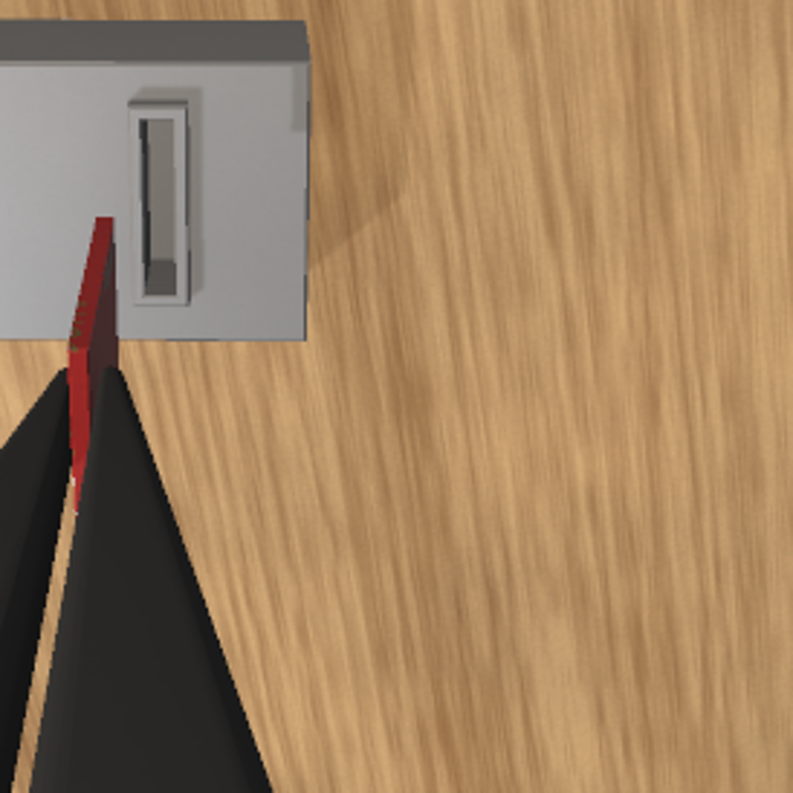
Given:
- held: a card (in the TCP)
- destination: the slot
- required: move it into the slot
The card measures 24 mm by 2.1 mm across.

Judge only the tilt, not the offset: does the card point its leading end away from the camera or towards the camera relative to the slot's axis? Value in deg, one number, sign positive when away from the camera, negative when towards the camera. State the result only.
-1
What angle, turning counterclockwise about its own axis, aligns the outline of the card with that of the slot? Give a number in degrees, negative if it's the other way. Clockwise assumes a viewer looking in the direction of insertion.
0
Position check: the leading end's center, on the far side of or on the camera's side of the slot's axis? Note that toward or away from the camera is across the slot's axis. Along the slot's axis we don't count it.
Far side
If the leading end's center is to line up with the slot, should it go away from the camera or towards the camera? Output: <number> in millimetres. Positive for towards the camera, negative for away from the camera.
+1.4
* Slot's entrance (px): (159, 210)
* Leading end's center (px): (108, 307)
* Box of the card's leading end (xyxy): [96, 216, 119, 395]
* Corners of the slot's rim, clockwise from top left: (141, 120), (173, 120), (176, 296), (145, 296)
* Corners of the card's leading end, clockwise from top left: (96, 216), (114, 216), (119, 395), (102, 395)
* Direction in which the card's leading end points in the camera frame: [0.00, -0.35, 0.94]
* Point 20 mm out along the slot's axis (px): (151, 272)
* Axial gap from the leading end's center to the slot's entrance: 28.6 mm
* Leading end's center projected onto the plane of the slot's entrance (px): (125, 214)
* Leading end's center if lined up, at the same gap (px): (147, 302)
